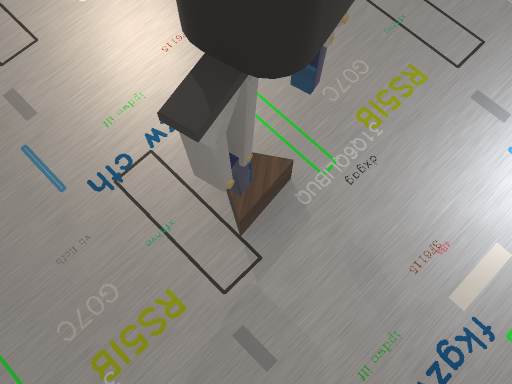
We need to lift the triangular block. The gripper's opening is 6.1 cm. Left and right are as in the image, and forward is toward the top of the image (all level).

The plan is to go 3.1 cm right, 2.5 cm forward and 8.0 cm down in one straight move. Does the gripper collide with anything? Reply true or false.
true
